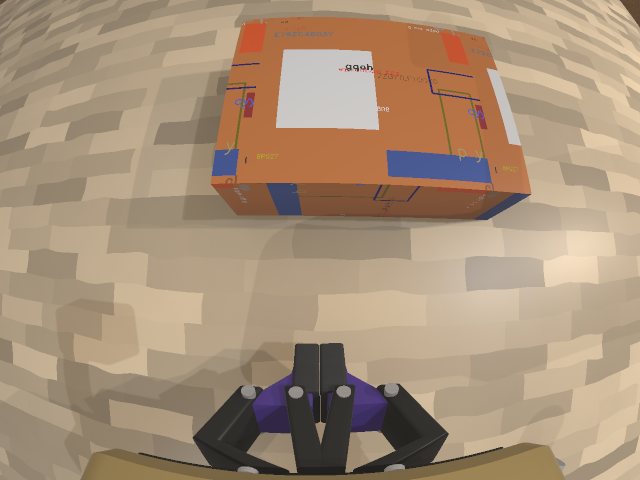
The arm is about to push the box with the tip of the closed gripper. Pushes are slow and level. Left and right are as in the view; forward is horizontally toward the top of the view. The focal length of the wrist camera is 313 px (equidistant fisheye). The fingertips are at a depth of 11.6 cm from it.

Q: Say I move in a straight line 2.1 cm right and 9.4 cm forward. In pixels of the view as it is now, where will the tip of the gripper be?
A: (366, 142)

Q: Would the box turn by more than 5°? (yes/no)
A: no

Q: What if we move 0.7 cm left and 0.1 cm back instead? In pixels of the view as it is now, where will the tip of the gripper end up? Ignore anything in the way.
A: (302, 363)

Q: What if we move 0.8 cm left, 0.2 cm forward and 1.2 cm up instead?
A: (297, 361)
